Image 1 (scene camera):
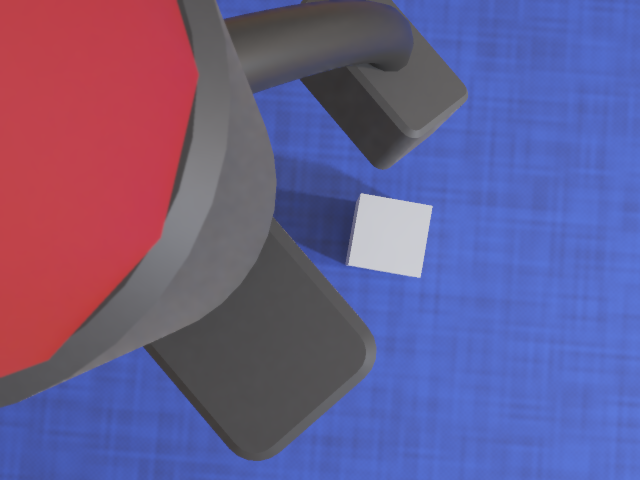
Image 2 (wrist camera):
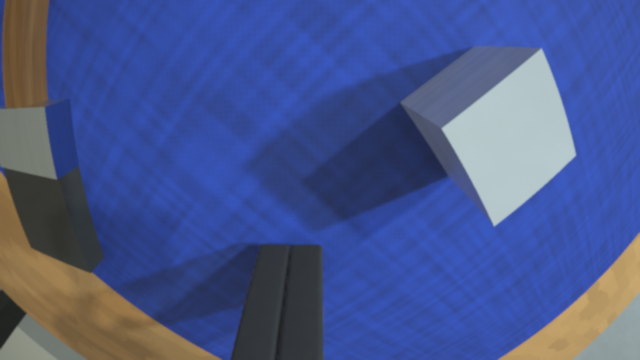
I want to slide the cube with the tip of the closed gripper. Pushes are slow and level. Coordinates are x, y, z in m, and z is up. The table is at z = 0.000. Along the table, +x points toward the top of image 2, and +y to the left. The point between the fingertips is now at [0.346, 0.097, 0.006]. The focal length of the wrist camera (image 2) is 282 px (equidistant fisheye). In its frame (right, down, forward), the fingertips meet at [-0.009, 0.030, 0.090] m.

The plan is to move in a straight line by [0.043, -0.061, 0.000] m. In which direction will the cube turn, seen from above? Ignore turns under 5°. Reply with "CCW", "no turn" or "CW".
CCW

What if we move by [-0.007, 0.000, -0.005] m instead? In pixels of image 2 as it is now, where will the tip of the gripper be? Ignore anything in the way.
[295, 273]

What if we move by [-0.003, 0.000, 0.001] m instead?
[293, 278]
